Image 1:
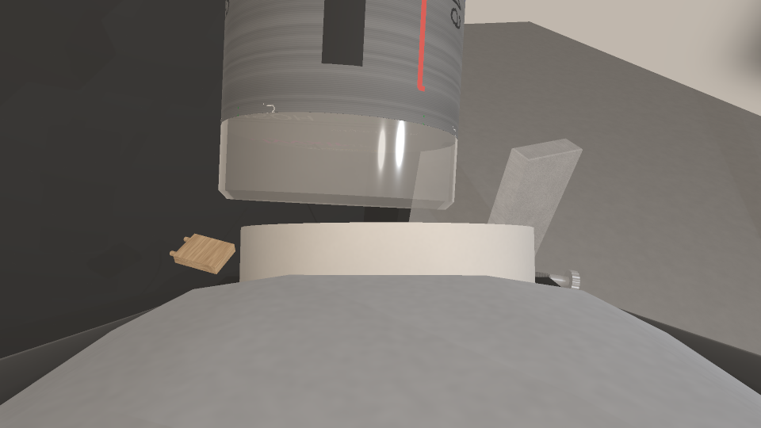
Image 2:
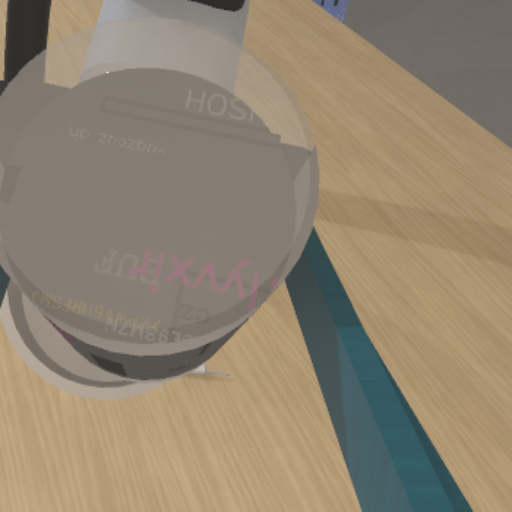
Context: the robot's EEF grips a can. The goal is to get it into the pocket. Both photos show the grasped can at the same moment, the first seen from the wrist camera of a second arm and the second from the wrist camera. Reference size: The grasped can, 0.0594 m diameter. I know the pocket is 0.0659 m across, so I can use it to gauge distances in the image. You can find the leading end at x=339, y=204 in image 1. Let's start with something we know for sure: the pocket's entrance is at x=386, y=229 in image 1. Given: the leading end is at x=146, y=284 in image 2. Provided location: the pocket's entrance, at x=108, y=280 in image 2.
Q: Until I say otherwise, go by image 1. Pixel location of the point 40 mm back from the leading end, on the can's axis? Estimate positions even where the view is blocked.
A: x=346, y=50

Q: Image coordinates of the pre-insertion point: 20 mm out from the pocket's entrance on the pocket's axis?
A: x=386, y=154

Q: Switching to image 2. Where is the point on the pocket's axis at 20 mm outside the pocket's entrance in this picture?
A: x=106, y=275

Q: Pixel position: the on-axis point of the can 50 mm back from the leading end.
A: x=146, y=248

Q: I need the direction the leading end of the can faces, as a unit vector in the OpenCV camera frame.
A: [0.02, 0.39, 0.92]

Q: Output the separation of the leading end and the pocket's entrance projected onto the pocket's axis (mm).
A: 6.5 mm

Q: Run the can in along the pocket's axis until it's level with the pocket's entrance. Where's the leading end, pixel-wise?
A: x=146, y=285

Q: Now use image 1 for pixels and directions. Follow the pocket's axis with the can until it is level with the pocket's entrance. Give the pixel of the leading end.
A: x=338, y=229

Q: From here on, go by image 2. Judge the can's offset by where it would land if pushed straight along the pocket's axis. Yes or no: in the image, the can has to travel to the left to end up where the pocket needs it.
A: Yes

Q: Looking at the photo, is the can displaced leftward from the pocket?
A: No

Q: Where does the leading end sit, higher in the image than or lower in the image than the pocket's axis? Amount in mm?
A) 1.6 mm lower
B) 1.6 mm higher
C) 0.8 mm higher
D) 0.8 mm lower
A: A

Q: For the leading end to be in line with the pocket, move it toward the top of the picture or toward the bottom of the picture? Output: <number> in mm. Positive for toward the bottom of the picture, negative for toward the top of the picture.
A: -1.6

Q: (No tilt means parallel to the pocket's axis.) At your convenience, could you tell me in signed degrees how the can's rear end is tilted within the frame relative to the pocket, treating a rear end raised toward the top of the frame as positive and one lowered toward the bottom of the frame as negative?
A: +6°

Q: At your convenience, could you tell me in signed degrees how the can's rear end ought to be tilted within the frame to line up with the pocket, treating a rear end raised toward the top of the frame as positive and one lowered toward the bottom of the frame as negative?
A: -6°
